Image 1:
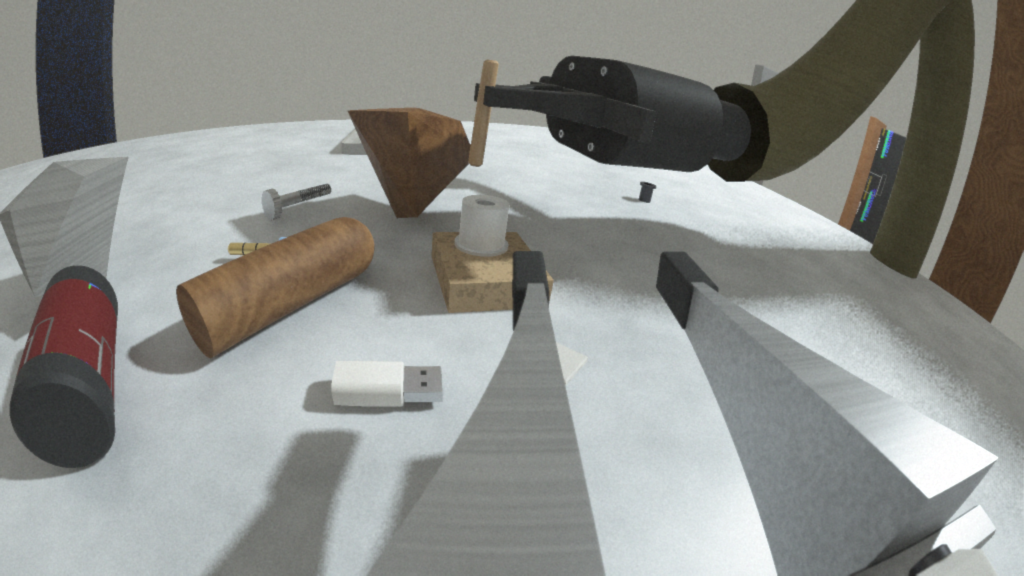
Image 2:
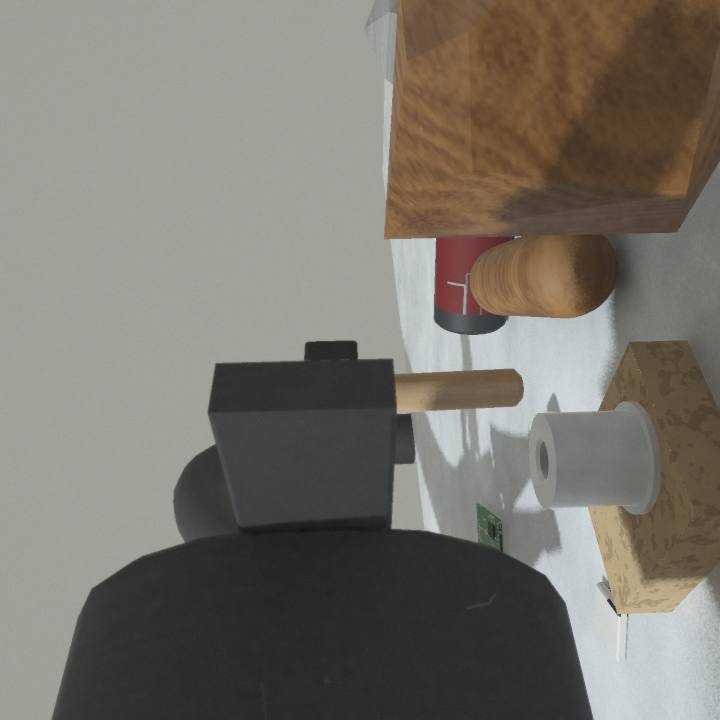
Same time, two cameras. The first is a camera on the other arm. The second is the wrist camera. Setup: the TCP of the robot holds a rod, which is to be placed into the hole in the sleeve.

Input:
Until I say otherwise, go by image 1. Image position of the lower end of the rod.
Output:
(475, 165)

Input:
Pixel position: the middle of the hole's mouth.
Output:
(485, 201)

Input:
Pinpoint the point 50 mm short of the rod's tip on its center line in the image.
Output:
(490, 68)

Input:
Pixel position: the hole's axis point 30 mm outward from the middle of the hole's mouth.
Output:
(493, 137)

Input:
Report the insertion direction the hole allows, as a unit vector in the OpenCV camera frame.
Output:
[-0.13, 0.87, 0.48]

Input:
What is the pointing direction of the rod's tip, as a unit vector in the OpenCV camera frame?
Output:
[-0.17, 0.88, 0.45]

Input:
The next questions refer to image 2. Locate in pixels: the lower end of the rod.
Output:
(519, 387)

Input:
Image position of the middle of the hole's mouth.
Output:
(541, 460)

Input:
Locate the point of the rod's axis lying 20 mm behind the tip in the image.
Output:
(419, 392)

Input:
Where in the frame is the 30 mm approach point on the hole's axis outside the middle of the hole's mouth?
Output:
(410, 464)

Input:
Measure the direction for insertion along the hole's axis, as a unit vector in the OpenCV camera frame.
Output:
[1.00, -0.03, 0.03]

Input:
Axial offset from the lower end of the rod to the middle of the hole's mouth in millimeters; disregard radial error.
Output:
10 mm

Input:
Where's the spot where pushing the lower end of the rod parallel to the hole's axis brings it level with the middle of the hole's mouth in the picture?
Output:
(570, 385)

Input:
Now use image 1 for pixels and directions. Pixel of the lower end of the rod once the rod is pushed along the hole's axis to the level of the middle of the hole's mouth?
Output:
(473, 184)

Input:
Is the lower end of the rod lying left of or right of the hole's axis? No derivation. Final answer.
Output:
Left

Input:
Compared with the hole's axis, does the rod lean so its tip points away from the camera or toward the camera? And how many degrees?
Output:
Toward, 2°

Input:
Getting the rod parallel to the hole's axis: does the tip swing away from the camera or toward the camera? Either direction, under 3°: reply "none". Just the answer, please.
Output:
none

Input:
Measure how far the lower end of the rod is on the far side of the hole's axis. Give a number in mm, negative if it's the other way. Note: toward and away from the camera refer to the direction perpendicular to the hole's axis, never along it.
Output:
27

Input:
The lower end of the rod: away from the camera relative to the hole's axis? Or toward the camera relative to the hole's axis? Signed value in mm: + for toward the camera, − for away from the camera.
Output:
-27

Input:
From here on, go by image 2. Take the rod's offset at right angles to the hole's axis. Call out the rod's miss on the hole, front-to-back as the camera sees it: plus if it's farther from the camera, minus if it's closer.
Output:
-23 mm

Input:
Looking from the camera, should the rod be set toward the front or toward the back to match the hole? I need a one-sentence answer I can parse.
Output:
It should be set toward the back.
